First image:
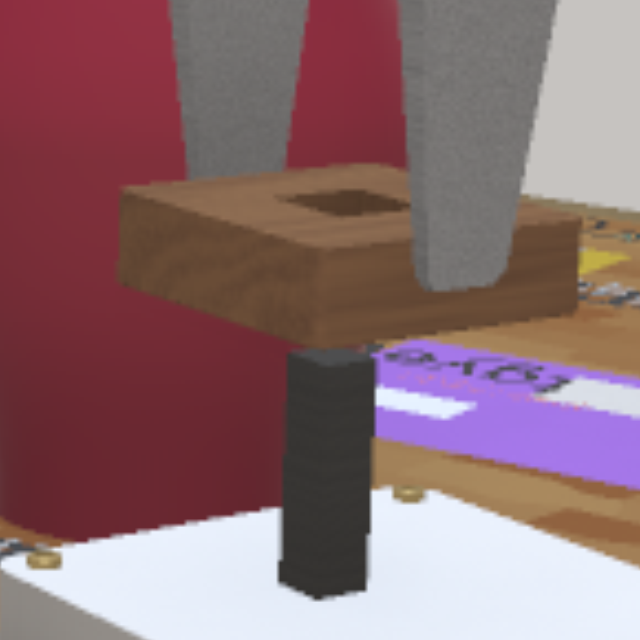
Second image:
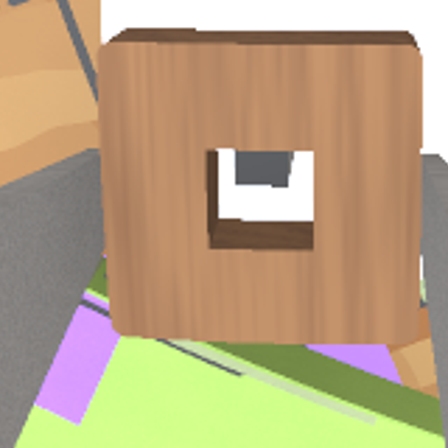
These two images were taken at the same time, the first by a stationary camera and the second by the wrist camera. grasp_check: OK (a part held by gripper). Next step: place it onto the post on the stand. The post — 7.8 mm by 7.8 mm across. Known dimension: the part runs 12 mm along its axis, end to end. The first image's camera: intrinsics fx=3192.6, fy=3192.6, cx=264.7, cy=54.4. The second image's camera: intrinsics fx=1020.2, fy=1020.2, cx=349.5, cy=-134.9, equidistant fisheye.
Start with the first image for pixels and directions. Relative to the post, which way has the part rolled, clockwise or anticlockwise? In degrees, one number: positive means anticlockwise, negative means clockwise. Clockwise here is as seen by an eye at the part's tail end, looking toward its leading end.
0
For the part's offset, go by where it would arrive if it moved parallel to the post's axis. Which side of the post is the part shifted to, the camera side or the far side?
The camera side, 0.9 mm.
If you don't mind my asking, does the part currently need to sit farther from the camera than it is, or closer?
farther
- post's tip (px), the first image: [332, 355]
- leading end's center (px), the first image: [345, 297]
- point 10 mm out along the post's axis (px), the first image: [336, 275]
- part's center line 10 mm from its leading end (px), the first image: [348, 217]
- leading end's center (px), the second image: [266, 174]
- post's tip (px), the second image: [261, 161]
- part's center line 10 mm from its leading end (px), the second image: [260, 196]
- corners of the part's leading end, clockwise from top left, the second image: [116, 26], [417, 29], [413, 307], [129, 301]
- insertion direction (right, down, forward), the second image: [0.00, 0.00, 1.00]
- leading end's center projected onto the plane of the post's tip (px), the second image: [270, 159]
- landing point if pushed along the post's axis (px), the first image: [342, 357]
